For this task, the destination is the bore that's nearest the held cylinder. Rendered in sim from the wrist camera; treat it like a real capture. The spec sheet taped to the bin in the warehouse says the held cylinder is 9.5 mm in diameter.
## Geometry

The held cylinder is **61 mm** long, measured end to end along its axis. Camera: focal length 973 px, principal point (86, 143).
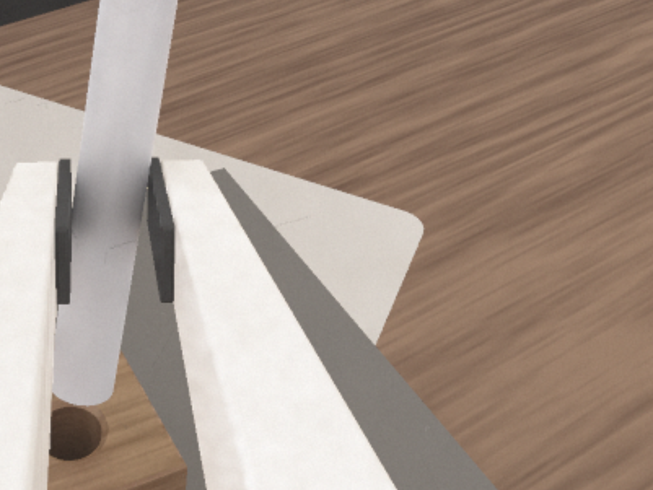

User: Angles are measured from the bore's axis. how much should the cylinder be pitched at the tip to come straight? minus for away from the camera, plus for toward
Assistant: -14°

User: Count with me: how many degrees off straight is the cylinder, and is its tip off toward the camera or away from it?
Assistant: 14 degrees, toward the camera.

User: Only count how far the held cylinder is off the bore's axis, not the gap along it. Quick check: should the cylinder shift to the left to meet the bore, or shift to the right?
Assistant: It should shift to the left.

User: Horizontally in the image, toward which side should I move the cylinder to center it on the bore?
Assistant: The left.

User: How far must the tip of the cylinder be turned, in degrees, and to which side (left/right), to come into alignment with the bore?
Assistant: 8 degrees, right

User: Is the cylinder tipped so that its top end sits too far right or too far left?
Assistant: right
